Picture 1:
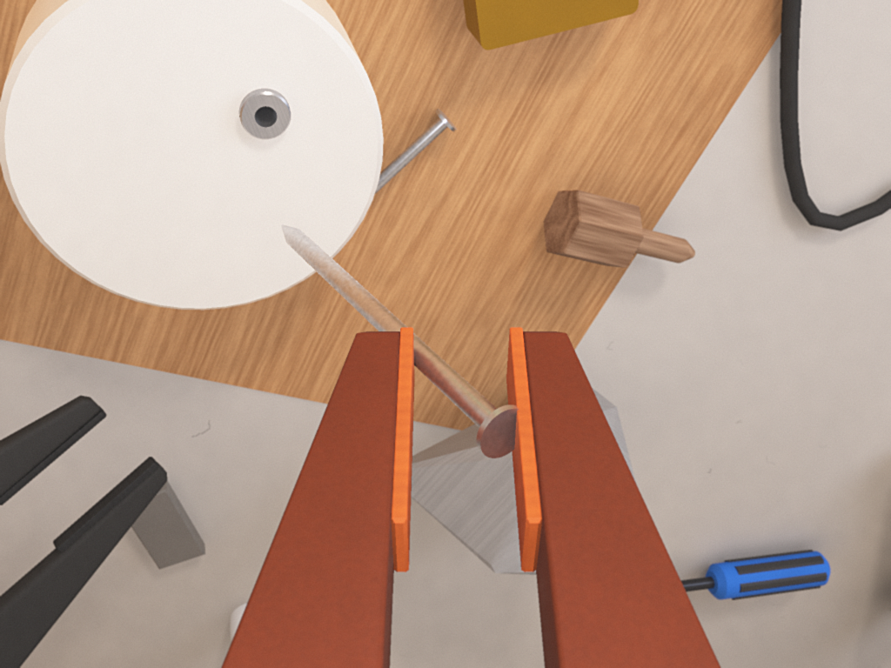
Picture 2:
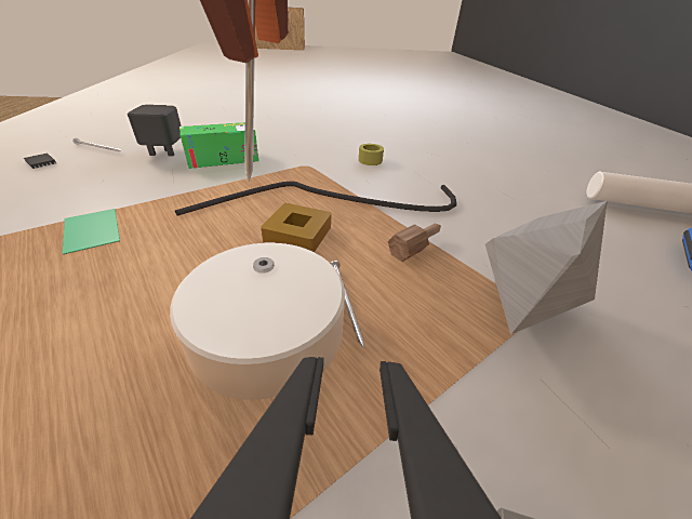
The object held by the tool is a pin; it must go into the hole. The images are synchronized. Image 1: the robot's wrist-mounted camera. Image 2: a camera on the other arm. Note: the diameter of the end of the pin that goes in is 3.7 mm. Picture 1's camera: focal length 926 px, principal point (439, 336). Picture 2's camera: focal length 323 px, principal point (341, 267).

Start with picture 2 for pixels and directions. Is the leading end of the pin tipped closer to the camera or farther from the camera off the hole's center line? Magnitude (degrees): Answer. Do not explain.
16° closer
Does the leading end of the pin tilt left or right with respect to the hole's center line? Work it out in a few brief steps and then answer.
Leading end at (248, 181)
50 mm back along its center line: (250, 59)
If it were straight, that would be at (230, 57)
The difference has a component of 20.0 px right
At about 2.6 px/mm, that's 20.0 / 2.6 = 7.7 mm
Its back end leans asin(7.7 / 50) = 9° that way, so its leading end points left
So: Left
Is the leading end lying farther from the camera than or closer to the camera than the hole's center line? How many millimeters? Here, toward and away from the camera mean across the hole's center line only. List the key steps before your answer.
Picture 2: leading end at (248, 181), hole at (263, 263)
Picture 1: leading end at (282, 226), hole at (265, 116)
Let g be the gap along the axis, d the offset away from picture 2's camera, and s the offset to the right in picture 2
s ≈ -1.4 mm
In picture 2 it looks 39.2 mm out along the axis: 0.79 g + 0.62 d = 39.2
In picture 1 it looks 20.7 mm out along the axis: 0.41 g - 0.54 d + 0.74 s = 20.7
Solving: g = 50.9 mm, d = -1.6 mm
So: 1.6 mm closer
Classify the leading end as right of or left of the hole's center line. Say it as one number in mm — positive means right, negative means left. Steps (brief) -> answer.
Leading end at (248, 181), hole at (263, 263)
Gap along the axis ≈ 50.9 mm
Pushed straight in, it lands at (261, 264)
Its miss has a component of 2.4 px left
Scale that way ≈ 1.78 px/mm
Offset = 2.4 / 1.78 = 1.3 mm
So: -1.3
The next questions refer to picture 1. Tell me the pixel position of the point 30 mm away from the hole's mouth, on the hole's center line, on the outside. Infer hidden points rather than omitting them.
(280, 175)
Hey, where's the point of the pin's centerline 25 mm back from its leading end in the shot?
(340, 280)
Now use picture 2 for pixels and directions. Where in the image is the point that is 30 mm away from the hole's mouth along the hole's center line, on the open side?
(257, 218)
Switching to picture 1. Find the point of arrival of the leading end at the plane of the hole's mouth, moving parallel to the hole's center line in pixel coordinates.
(257, 117)
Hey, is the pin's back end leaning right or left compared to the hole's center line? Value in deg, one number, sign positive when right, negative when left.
+18
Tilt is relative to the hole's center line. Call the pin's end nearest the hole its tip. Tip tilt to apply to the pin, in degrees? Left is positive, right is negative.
-18°
